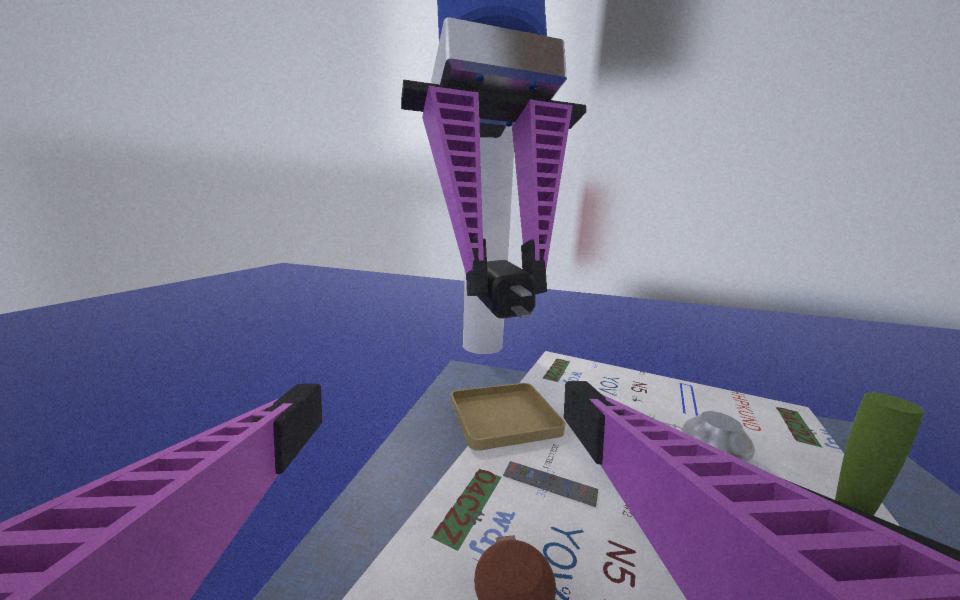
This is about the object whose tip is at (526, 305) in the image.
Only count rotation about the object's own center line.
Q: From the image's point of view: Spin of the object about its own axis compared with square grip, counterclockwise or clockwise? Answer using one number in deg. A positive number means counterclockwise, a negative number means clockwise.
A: 6

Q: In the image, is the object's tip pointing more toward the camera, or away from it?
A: toward

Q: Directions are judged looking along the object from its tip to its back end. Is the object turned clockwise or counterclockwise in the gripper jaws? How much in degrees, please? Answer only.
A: counterclockwise, 6°
